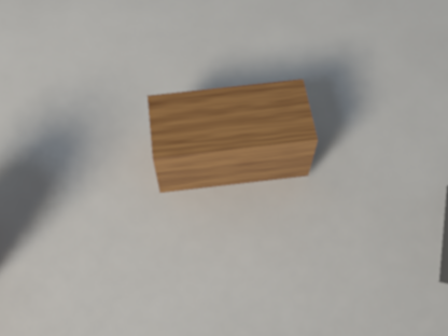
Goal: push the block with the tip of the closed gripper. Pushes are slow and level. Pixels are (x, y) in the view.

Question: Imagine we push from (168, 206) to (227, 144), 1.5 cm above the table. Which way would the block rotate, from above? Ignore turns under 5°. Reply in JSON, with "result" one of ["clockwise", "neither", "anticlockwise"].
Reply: {"result": "clockwise"}
